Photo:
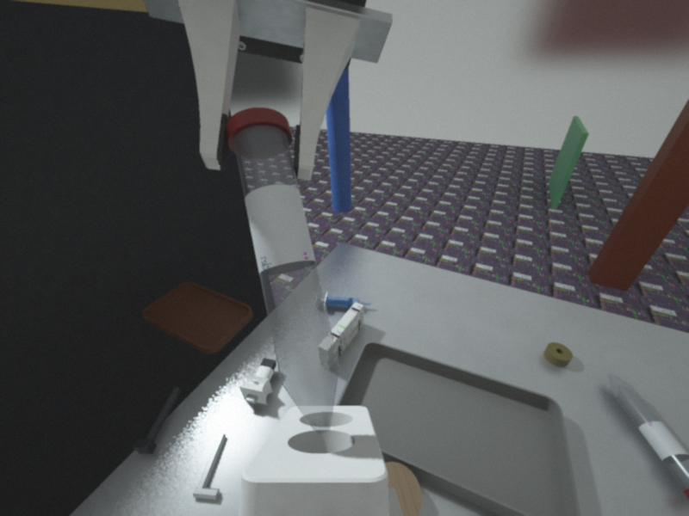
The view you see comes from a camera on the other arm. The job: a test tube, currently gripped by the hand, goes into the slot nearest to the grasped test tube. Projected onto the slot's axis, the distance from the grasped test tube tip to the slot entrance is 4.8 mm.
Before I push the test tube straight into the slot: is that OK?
Not yet. Tilt the test tube's back end 14° right and 5° away from the camera, pivoting on its tip. Move the test tube 4.5 mm away from the camera. Then slide it straight in.
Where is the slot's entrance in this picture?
[321, 440]
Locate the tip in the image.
[322, 430]
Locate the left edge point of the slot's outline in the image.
[287, 441]
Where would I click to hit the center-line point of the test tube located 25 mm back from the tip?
[307, 360]
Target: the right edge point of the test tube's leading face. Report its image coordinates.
[330, 427]
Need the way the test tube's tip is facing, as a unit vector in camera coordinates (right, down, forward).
[0.24, 0.96, -0.16]
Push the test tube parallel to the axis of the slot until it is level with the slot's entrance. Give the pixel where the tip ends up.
[322, 444]
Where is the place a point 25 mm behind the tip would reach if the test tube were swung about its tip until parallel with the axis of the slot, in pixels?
[324, 357]
